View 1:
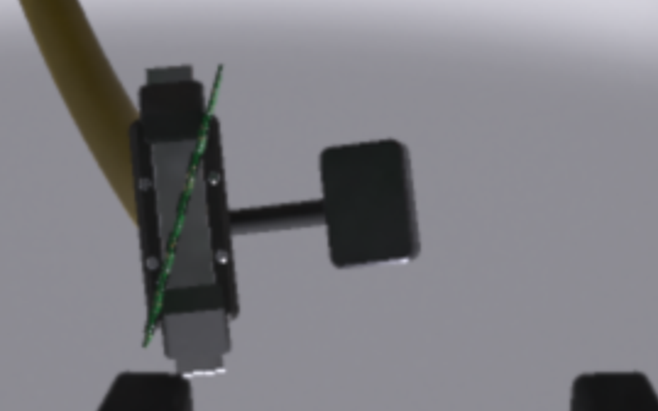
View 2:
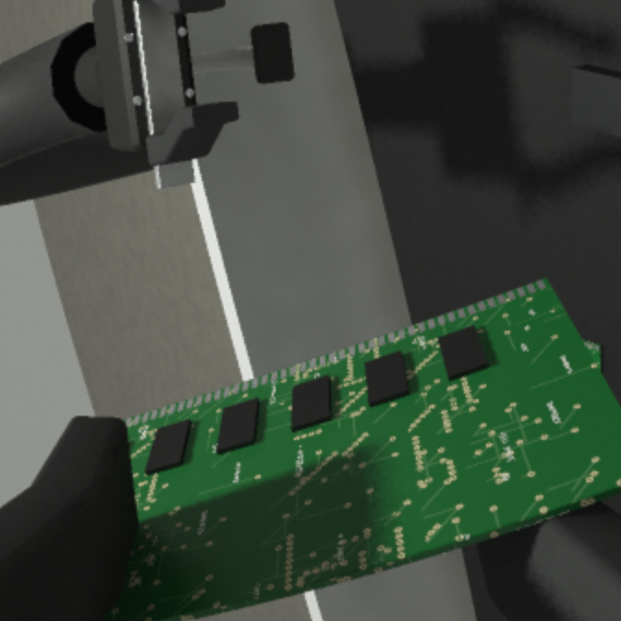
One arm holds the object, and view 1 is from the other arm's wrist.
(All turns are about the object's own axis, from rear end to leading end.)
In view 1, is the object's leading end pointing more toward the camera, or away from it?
Toward

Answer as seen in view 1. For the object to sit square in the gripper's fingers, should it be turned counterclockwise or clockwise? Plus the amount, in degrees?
Counterclockwise, 21°

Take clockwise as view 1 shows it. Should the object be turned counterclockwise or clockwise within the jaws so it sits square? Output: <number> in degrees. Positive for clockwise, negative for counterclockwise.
-21

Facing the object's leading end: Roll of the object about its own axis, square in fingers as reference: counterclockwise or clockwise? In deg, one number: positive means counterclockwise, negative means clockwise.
-21
